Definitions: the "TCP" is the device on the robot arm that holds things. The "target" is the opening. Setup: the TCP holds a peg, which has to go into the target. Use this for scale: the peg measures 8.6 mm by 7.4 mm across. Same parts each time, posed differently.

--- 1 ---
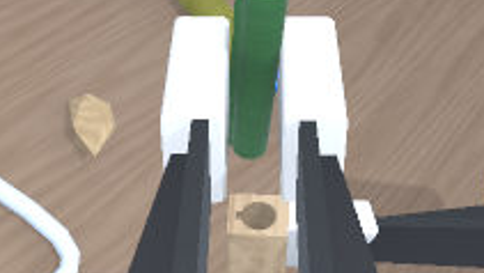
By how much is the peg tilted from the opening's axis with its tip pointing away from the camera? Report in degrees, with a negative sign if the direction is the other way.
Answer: +10

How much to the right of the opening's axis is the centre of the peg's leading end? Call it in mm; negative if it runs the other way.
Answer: -2.3

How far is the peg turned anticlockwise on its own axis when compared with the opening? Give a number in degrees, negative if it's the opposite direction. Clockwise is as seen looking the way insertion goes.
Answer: -4

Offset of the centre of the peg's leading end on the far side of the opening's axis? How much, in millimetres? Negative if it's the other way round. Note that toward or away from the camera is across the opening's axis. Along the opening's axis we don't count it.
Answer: +0.1
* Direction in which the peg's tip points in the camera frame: [-0.06, 0.60, 0.79]

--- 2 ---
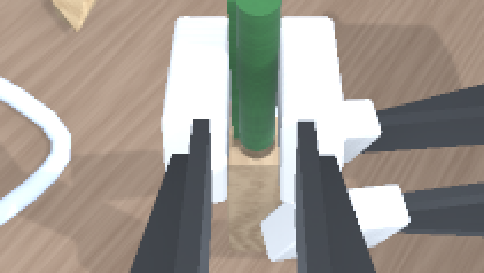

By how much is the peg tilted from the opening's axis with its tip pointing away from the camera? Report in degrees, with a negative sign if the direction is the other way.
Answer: 0

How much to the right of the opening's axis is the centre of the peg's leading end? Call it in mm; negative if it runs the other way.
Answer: 0.0

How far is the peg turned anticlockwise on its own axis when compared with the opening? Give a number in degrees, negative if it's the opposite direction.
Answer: 0

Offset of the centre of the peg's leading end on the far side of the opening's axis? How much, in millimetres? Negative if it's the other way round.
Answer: 0.0
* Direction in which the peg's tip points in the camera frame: [0.00, 0.52, 0.85]

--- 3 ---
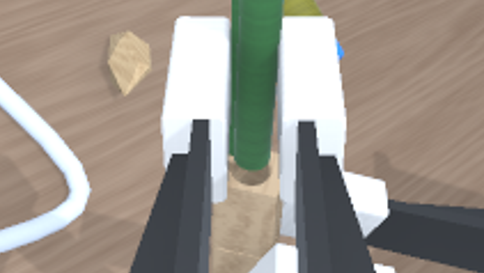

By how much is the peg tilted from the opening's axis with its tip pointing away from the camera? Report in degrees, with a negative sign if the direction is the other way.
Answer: 0

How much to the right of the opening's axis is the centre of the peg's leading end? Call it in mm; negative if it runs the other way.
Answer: 0.0

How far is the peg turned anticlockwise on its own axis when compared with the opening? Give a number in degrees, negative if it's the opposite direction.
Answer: 0

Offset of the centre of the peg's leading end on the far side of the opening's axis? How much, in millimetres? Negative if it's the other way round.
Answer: 0.0
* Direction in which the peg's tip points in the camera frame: [-0.04, 0.72, 0.70]

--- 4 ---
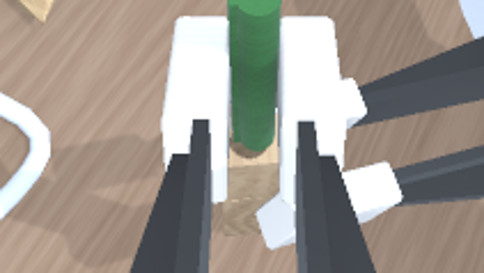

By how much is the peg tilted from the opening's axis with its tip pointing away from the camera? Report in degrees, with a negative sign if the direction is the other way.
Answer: -5

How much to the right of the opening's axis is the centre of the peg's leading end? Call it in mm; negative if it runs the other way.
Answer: +1.6

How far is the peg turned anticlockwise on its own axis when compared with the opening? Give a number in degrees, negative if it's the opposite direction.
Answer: +5

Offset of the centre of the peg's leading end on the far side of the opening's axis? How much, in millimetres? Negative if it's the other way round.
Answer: +0.3
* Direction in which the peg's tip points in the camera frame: [0.00, 0.52, 0.85]
